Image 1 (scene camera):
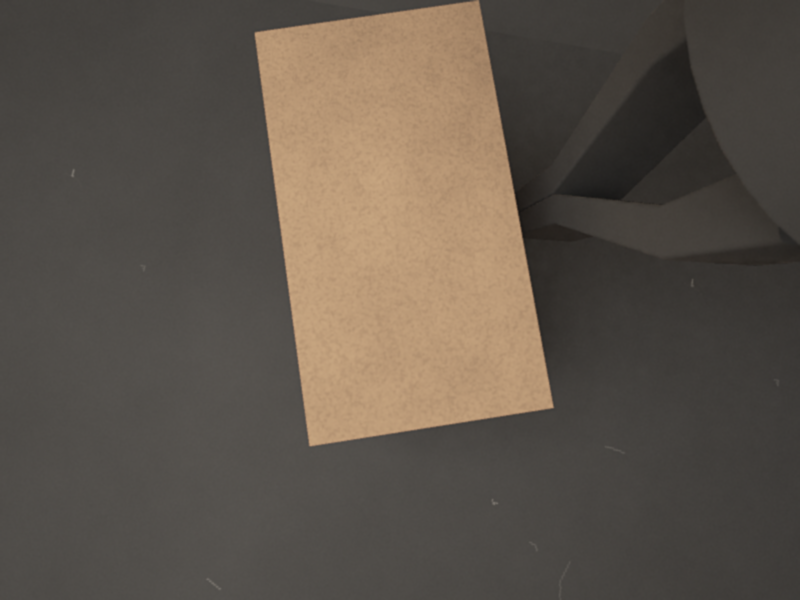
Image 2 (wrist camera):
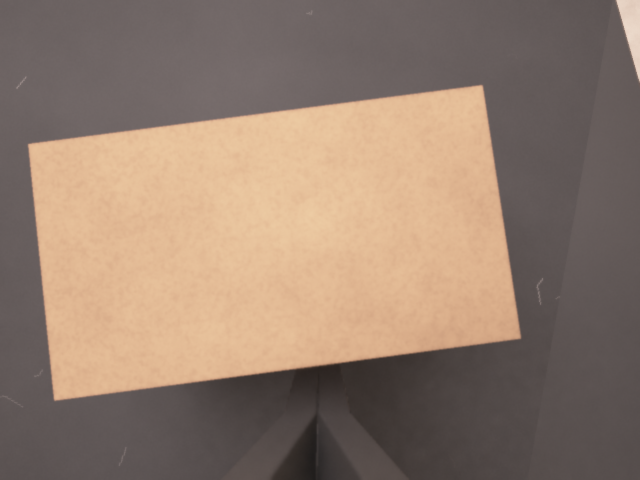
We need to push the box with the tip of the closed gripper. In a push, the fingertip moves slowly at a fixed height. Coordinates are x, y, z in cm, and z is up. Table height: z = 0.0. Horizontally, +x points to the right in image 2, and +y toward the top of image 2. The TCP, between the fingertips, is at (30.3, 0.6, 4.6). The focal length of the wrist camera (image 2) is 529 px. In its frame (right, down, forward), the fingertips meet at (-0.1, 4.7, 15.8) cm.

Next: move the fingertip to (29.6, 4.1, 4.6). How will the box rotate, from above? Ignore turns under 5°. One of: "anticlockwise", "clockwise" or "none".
none
